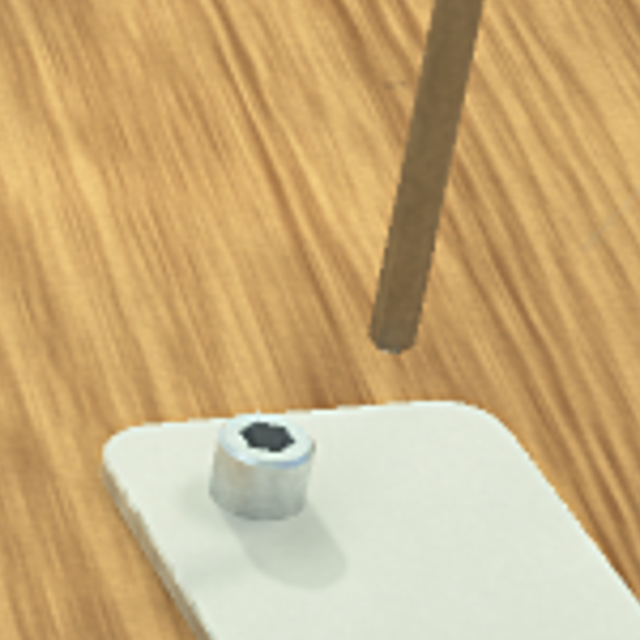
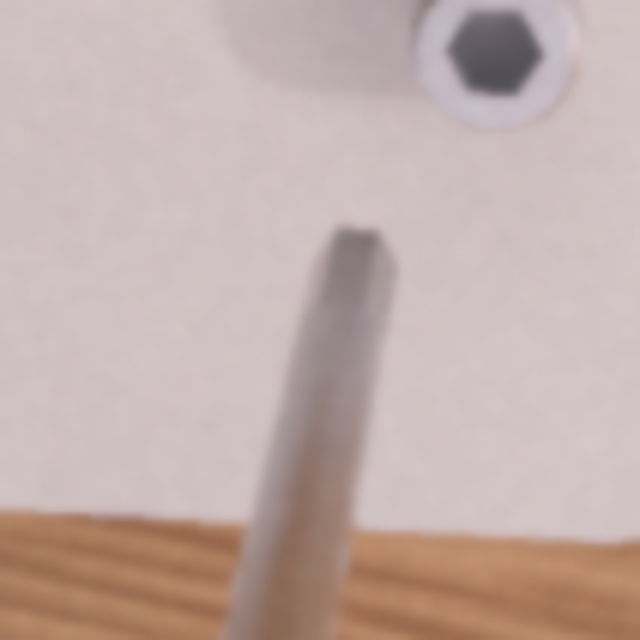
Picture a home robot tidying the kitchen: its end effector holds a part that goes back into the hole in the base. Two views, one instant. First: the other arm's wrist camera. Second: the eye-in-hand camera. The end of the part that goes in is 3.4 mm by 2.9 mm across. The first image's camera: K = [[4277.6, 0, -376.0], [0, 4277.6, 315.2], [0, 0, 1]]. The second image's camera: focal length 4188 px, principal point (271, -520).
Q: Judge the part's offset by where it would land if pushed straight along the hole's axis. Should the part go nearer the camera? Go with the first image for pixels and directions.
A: No

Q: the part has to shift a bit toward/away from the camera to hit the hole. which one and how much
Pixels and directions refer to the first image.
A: away, 1.6 mm

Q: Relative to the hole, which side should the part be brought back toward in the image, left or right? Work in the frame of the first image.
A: Left
